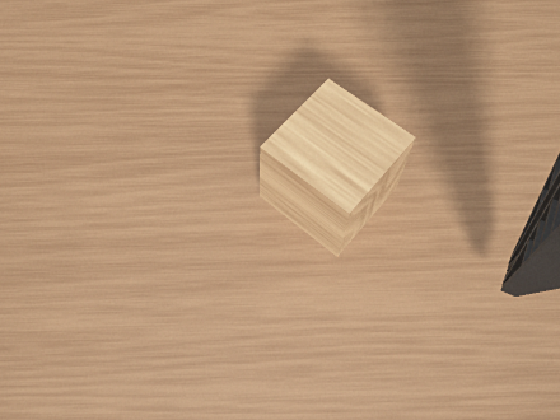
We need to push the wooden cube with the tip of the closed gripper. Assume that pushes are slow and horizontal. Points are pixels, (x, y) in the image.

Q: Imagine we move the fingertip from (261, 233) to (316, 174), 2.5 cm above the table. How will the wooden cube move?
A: It slides along with almost no turn.
